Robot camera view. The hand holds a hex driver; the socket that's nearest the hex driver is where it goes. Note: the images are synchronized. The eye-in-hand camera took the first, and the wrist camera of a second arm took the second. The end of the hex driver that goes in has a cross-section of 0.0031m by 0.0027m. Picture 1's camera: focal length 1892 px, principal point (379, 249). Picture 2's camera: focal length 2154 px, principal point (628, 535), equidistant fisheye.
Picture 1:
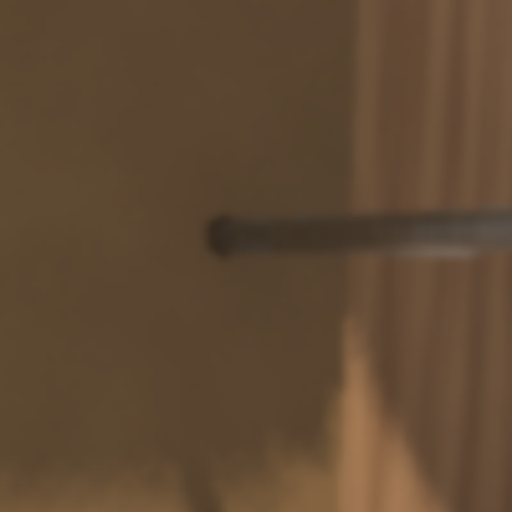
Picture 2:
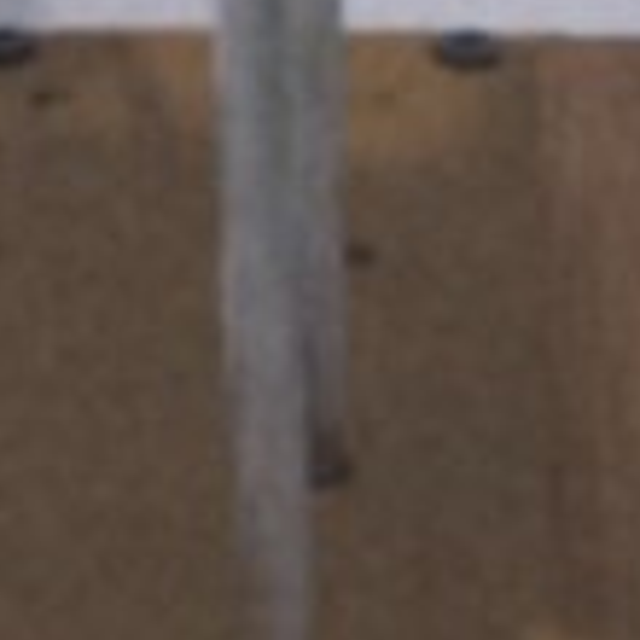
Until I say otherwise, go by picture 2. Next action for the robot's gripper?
It's lined up and straight, so guide it straight in.
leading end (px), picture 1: (224, 236)
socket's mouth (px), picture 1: (224, 236)
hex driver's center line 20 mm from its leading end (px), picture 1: (347, 233)
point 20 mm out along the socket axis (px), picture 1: (346, 233)
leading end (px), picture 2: (320, 468)
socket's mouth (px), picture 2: (321, 470)
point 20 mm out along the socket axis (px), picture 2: (315, 149)
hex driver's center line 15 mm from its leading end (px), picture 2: (315, 232)
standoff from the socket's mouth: 0.01 cm
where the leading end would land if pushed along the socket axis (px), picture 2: (320, 470)
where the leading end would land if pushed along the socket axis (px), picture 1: (223, 236)
